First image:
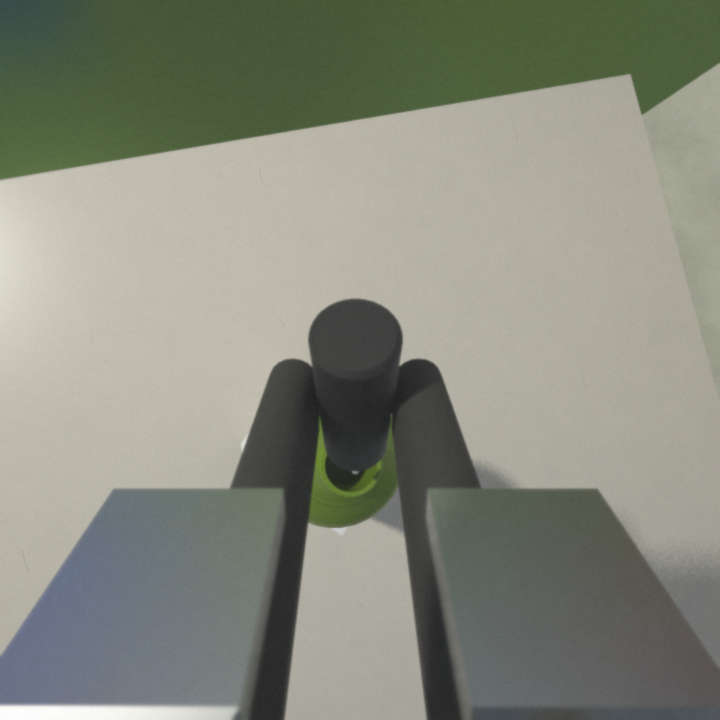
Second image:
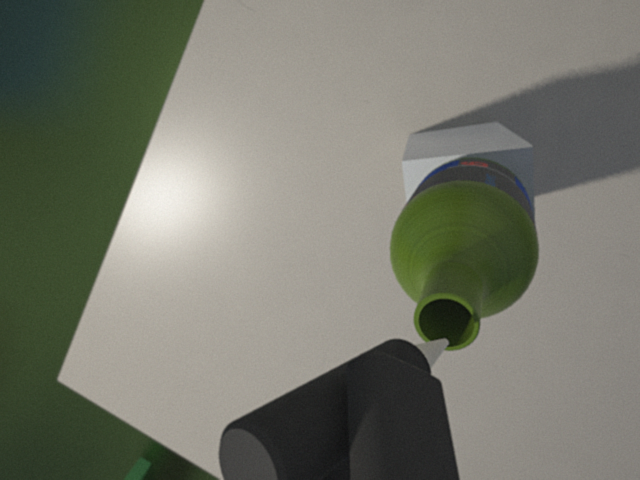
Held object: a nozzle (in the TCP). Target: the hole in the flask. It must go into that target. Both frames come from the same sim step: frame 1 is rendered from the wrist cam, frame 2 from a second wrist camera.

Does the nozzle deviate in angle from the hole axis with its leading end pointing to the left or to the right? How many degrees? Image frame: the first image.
Right, 6 deg

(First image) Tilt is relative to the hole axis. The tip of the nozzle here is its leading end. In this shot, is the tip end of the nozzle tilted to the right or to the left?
It's tilted to the right.

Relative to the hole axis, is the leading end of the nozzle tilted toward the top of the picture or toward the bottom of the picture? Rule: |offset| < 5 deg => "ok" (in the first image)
Down
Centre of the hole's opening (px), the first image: (351, 465)
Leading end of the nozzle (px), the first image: (355, 470)
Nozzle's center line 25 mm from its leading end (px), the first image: (355, 439)
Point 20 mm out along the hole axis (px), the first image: (359, 470)
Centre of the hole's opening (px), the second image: (445, 323)
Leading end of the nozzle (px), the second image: (445, 342)
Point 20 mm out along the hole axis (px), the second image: (437, 361)
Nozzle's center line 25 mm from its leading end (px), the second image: (399, 371)
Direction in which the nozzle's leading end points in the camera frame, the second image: [0.62, -0.10, 0.78]
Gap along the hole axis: 9.5 mm
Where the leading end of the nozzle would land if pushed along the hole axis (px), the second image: (448, 324)
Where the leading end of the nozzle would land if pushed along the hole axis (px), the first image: (351, 468)

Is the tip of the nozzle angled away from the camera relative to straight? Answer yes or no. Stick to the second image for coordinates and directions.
yes

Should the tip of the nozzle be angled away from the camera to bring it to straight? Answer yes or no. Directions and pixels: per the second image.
no
